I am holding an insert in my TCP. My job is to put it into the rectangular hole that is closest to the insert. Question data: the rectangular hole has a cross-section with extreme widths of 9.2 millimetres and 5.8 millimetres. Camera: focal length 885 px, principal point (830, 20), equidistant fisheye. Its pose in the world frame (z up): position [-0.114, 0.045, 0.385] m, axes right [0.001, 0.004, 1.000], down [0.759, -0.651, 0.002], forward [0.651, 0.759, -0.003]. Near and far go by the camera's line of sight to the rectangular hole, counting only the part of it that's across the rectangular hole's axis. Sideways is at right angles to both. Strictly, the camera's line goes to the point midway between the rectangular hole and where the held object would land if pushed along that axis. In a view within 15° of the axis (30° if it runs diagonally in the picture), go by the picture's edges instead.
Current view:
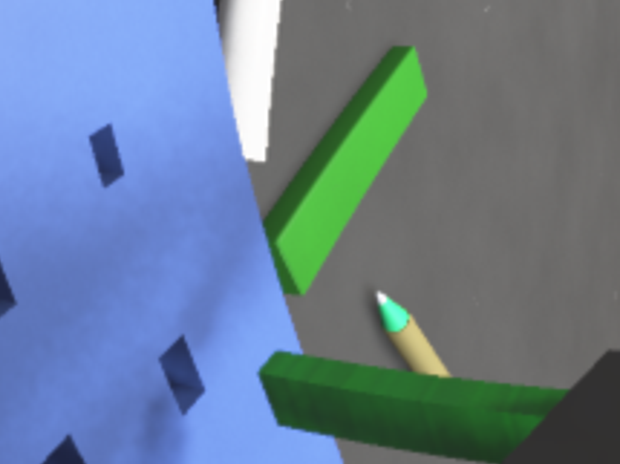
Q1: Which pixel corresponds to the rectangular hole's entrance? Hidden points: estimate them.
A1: (182, 375)
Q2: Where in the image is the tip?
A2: (276, 387)
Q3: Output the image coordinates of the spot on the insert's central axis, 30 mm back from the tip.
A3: (505, 425)
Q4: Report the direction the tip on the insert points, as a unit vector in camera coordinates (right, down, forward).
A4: [-1.00, 0.00, 0.00]
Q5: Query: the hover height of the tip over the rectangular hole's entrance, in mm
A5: 15.9 mm
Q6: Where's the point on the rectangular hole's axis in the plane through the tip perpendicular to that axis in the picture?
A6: (279, 397)
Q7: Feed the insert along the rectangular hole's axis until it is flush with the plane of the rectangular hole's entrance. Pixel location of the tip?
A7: (180, 365)
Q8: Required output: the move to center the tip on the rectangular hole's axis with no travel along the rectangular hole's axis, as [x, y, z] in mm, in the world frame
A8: [1.1, -0.8, 0.0]
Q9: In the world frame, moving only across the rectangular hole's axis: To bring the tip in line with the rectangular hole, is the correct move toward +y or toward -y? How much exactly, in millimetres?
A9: -y, 0.8 mm
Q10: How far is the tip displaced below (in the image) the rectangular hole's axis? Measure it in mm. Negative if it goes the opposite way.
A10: -1.1
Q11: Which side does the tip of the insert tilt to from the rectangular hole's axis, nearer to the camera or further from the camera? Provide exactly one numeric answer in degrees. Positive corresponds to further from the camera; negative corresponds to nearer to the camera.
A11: -0.1
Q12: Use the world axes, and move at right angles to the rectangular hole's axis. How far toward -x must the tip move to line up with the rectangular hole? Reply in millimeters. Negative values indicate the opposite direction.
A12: -1.1
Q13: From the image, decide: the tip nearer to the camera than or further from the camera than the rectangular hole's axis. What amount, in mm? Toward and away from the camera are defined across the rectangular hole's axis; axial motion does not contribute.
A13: nearer, 0.8 mm
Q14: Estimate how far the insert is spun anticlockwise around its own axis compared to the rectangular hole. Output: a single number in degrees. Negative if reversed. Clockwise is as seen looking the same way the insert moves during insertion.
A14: -0.5
